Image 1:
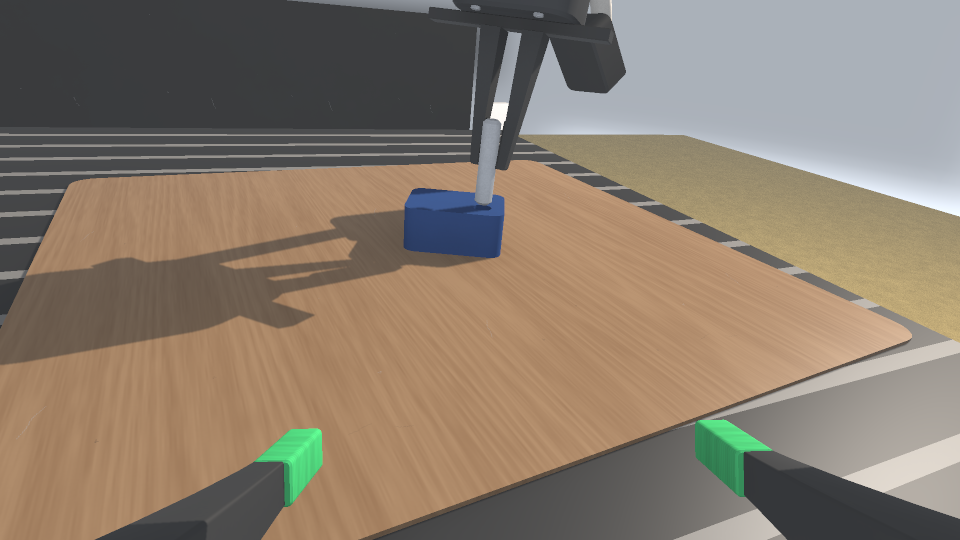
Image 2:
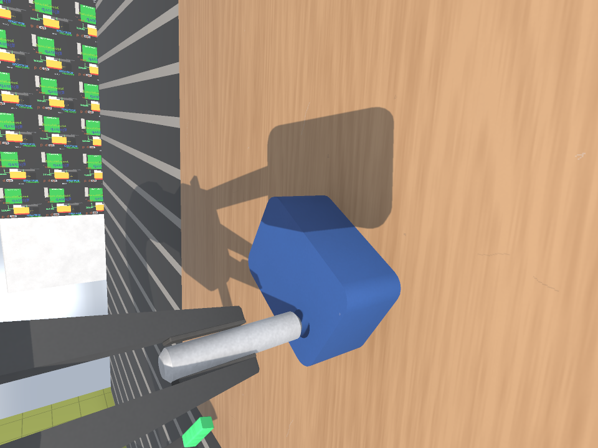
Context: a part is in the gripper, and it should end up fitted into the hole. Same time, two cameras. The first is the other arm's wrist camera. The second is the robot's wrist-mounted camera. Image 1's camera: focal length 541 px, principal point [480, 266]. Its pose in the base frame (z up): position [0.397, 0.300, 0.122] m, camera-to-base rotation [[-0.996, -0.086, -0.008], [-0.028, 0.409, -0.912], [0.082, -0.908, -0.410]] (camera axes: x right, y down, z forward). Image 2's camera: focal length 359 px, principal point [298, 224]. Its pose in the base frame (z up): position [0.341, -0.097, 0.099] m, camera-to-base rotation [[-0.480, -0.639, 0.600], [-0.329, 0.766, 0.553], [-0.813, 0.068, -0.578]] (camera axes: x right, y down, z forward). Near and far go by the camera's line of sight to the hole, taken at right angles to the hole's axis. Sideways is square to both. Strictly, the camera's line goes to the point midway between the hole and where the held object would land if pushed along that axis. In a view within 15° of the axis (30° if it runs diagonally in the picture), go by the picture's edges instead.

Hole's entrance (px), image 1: [482, 207]
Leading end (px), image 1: [482, 203]
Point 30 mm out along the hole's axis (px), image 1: [486, 155]
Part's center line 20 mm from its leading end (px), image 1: [486, 169]
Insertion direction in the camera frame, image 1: [-0.08, 0.91, 0.41]
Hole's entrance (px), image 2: [301, 323]
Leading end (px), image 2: [296, 323]
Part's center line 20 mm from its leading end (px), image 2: [247, 339]
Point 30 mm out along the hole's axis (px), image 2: [224, 345]
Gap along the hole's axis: 2.3 mm
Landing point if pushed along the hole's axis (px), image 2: [301, 322]
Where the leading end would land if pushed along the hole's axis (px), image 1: [482, 207]
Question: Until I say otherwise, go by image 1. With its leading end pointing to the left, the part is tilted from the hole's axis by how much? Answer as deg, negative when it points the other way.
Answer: 2
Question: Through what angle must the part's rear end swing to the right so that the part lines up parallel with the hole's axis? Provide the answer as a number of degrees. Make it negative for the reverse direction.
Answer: -2
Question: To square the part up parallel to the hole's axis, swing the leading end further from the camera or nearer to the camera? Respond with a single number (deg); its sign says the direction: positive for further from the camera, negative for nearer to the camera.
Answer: -1
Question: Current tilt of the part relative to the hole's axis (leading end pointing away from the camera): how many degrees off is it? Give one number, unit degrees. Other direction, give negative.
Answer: 1
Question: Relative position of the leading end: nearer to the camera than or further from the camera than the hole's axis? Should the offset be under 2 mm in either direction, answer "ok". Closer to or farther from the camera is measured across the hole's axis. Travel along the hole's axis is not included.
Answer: ok
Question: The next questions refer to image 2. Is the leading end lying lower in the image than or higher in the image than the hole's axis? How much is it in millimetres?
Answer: 0.3 mm higher
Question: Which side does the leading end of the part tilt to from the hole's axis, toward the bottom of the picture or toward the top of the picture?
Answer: Up
